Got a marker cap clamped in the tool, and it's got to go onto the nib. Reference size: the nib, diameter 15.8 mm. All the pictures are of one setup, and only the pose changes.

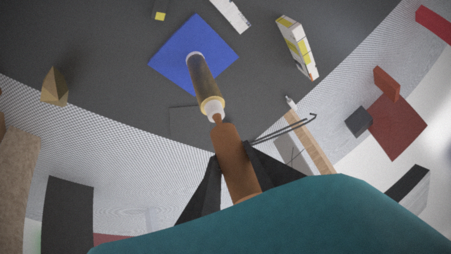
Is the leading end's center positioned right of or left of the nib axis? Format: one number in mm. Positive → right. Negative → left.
0.0
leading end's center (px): [222, 131]

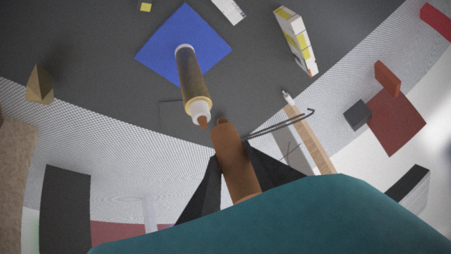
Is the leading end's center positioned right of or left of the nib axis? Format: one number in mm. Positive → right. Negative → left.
12.2
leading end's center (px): [222, 131]
